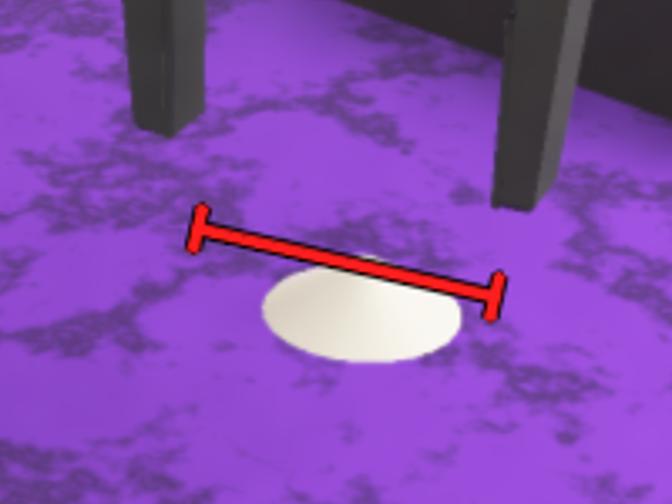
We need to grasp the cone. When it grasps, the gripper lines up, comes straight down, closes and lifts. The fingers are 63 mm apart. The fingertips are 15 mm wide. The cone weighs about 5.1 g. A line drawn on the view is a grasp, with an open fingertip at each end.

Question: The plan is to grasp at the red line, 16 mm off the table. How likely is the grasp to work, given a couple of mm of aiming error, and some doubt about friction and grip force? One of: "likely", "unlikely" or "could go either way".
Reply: unlikely
